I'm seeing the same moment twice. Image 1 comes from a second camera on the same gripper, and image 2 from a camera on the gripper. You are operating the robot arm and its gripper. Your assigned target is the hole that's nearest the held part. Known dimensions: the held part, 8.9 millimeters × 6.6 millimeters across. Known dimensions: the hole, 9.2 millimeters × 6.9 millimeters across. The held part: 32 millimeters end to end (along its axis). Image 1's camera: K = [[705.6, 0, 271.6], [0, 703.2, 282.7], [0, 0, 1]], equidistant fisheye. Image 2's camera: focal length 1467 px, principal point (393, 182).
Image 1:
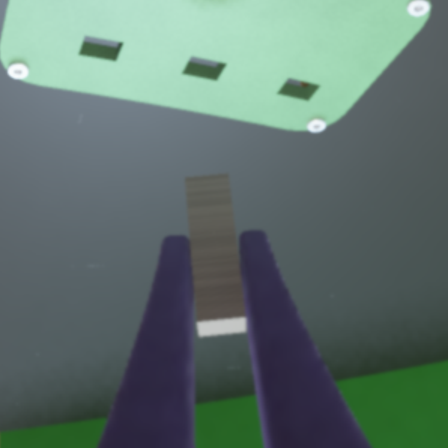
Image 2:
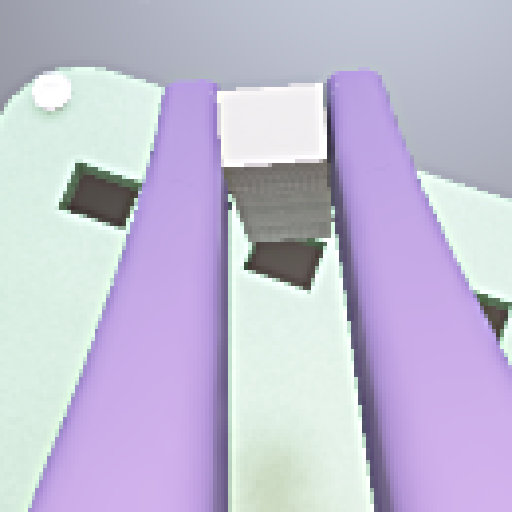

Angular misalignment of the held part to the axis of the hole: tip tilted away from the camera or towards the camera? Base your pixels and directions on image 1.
away
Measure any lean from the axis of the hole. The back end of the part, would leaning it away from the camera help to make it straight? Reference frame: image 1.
Yes
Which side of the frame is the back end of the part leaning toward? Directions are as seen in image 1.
Right
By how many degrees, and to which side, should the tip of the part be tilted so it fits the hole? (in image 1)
1.9° to the right
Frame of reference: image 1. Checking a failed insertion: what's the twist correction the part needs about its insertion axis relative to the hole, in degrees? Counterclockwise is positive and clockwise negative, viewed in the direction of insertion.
-22.8°
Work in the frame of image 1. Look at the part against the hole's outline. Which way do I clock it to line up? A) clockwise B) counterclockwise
A
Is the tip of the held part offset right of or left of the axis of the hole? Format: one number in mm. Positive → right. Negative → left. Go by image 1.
-0.7
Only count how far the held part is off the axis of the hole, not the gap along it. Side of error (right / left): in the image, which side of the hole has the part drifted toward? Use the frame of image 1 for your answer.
Left
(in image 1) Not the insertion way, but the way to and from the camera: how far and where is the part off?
4.2 mm too close to the camera
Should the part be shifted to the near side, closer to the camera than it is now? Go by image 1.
No
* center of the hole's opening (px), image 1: (204, 68)
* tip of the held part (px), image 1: (207, 184)
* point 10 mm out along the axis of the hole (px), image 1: (205, 100)
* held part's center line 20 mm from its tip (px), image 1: (215, 269)
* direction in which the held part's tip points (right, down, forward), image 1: [-0.13, -0.89, 0.45]
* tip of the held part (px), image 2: (288, 209)
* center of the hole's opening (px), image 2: (285, 255)
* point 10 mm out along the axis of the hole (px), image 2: (283, 235)
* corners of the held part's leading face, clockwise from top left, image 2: (244, 182), (328, 175), (333, 237), (248, 243)
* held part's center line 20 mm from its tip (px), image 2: (279, 161)
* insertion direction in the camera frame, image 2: [-0.05, 0.30, 0.95]
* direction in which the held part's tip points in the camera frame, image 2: [-0.03, 0.24, 0.97]
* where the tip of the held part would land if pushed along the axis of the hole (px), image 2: (292, 287)
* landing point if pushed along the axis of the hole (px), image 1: (200, 57)
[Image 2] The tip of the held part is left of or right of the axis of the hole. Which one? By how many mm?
1.1 mm right
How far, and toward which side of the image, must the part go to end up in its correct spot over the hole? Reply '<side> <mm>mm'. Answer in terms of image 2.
left 1.1mm
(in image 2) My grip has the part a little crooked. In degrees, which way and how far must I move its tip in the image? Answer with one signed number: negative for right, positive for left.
1.6°
